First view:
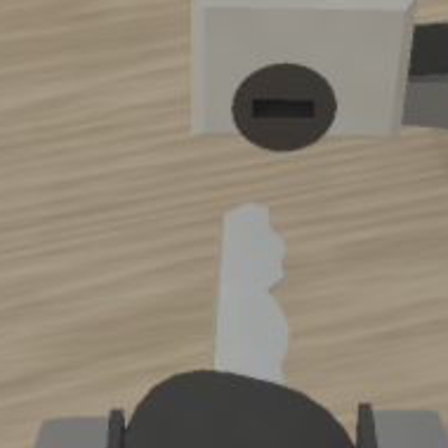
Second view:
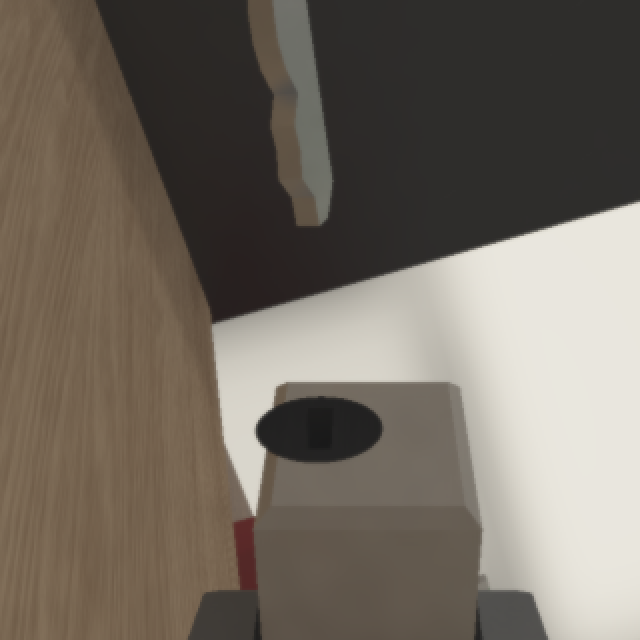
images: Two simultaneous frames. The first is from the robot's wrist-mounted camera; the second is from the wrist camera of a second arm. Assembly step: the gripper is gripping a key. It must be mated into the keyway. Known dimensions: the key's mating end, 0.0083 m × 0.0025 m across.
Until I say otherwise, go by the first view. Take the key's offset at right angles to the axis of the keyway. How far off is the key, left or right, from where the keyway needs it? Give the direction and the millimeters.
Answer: 4.4 mm left

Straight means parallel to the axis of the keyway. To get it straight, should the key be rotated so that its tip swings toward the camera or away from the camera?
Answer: Away from the camera

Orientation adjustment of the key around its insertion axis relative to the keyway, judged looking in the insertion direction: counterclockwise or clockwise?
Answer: counterclockwise

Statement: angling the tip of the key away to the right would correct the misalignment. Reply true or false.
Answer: false

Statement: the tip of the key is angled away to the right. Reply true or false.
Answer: true
